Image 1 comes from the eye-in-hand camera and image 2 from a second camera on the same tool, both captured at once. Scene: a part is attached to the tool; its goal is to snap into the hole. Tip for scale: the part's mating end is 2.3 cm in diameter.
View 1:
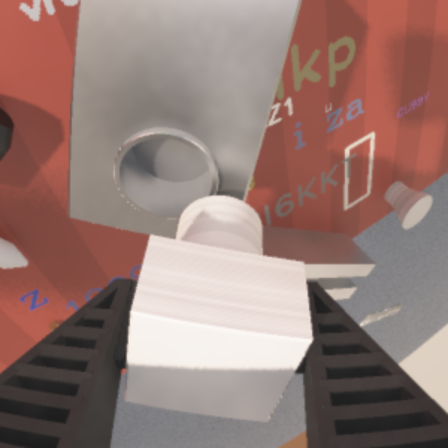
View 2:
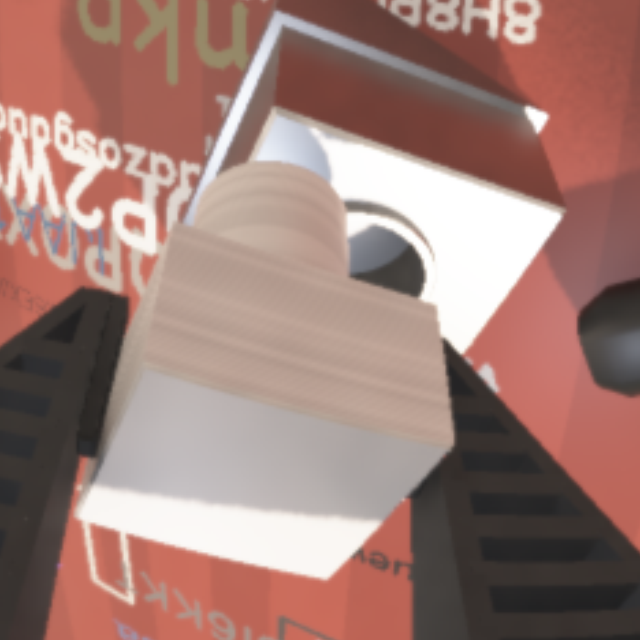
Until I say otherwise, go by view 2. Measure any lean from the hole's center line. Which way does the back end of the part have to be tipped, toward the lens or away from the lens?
Toward the lens
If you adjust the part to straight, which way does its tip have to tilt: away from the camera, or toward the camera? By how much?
Away from the camera, 1.8 degrees
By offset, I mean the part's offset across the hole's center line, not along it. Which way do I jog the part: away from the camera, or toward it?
away
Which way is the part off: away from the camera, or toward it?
toward
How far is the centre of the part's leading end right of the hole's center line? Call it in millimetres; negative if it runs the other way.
-12
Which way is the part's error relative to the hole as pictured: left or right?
Left
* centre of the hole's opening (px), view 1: [165, 179]
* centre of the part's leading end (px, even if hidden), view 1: [220, 224]
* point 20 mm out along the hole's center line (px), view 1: [152, 227]
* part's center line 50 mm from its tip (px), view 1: [208, 376]
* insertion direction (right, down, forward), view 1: [0.00, -0.50, 0.87]
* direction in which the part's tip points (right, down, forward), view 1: [0.00, -0.47, 0.88]
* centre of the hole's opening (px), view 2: [349, 280]
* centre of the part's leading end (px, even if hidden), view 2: [272, 213]
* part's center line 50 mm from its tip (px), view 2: [249, 489]
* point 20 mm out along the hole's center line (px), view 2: [352, 368]
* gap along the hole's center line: 3 mm
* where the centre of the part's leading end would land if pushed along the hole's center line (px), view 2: [273, 203]
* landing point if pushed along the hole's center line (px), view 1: [221, 218]
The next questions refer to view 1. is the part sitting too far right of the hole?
yes
